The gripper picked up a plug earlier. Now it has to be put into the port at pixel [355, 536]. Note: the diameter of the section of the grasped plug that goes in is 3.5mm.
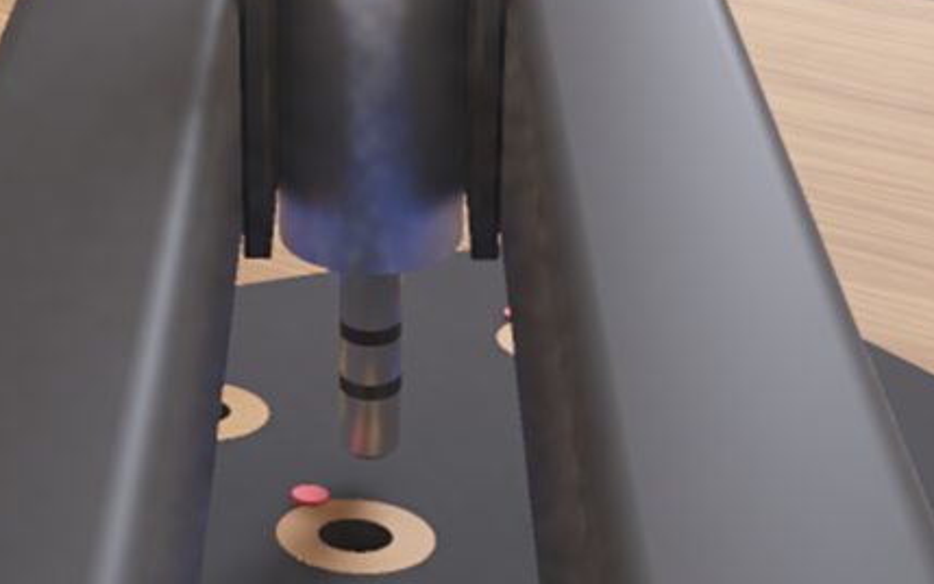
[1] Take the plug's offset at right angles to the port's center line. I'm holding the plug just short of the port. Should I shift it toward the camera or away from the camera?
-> I should shift it toward the camera.
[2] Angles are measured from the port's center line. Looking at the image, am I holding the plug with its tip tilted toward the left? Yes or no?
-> No
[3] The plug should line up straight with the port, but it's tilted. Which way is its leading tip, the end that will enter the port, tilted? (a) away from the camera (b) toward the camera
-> a
